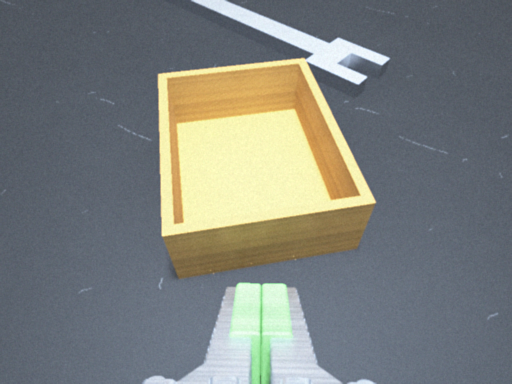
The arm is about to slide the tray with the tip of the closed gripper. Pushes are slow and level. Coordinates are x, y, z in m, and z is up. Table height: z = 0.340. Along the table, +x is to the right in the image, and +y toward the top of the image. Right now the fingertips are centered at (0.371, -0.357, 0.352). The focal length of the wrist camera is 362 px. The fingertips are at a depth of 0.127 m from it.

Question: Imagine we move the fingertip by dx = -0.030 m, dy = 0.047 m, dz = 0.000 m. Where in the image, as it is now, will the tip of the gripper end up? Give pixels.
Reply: (190, 205)

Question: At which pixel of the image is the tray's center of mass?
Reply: (249, 161)

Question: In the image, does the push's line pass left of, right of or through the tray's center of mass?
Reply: Left of it

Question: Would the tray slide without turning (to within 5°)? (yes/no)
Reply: no

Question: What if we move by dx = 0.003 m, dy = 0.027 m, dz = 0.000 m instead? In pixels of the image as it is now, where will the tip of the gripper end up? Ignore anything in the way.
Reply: (267, 245)
